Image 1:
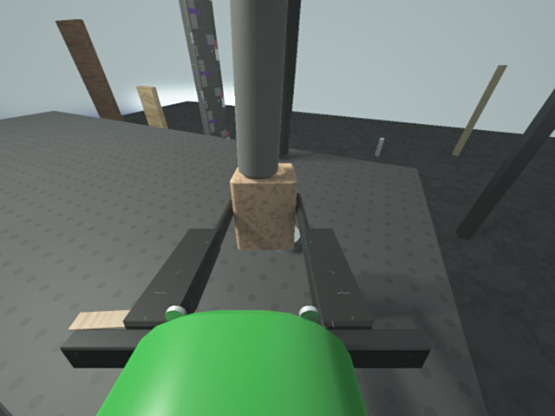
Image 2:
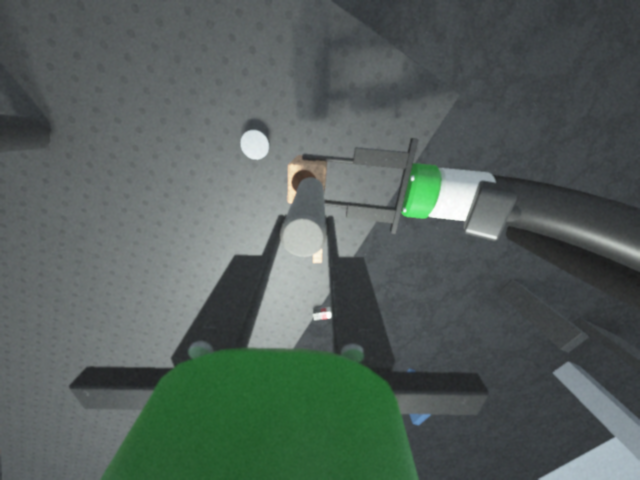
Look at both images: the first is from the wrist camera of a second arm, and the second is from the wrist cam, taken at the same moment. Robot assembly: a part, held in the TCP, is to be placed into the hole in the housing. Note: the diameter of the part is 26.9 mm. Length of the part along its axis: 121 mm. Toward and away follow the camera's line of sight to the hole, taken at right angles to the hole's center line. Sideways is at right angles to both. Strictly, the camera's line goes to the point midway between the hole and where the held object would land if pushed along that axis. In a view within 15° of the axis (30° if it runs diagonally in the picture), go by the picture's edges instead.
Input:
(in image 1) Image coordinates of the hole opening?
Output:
(268, 169)
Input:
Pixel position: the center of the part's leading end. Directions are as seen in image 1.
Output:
(258, 171)
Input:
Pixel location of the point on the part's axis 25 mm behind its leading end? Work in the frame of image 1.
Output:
(258, 134)
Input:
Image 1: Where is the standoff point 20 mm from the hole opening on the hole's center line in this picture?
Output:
(267, 141)
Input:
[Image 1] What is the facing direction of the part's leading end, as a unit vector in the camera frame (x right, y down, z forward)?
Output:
[-0.05, 0.85, 0.52]
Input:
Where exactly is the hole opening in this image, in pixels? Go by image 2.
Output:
(304, 182)
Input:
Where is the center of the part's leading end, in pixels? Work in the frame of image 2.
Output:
(310, 190)
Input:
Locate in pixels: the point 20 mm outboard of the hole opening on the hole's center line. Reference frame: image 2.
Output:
(301, 188)
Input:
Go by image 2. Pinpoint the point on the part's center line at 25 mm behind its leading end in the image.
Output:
(309, 196)
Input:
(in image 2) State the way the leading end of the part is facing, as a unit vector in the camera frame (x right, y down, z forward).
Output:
[0.00, -0.40, 0.92]
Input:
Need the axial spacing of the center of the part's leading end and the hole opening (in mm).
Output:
1.0 mm
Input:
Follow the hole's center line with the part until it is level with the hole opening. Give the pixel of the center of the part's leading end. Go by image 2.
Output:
(310, 189)
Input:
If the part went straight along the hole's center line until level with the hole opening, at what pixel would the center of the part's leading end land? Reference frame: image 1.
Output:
(258, 173)
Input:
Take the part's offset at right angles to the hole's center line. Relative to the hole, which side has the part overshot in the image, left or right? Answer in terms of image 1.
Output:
Left
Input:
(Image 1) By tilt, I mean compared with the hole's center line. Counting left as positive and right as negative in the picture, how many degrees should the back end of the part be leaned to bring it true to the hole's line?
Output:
3°
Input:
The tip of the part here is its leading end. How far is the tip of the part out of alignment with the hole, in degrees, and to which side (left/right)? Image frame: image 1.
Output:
3 degrees, left
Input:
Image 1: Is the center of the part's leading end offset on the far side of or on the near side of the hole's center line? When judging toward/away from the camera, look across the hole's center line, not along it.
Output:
Near side
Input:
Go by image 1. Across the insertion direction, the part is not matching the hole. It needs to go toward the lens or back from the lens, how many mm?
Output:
Back from the lens, 7.1 mm.
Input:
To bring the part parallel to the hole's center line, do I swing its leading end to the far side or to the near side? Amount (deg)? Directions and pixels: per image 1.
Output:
Near side, 4 degrees
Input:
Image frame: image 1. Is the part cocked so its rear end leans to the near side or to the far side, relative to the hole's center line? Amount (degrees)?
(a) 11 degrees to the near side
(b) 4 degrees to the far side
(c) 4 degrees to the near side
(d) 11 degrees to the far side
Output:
c
